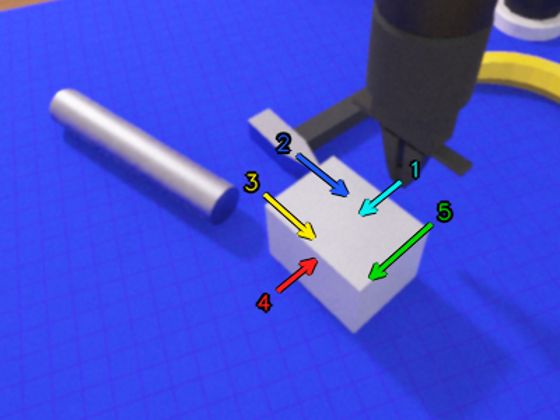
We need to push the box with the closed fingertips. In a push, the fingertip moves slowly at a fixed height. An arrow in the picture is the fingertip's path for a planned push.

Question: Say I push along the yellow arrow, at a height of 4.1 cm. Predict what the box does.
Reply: It slides, and turns counterclockwise by about 15° (seen from above).
